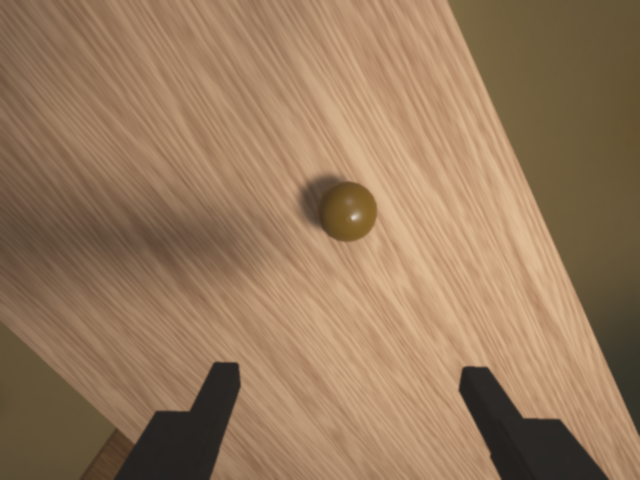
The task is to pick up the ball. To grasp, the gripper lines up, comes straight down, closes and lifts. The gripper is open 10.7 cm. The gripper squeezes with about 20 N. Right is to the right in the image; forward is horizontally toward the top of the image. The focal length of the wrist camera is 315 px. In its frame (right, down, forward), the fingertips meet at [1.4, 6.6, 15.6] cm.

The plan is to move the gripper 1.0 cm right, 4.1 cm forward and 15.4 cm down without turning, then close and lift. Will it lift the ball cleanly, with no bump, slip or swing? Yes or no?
No

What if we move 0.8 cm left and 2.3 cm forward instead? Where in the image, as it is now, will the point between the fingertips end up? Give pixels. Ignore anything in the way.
[334, 335]

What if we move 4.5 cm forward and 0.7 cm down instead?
[350, 285]
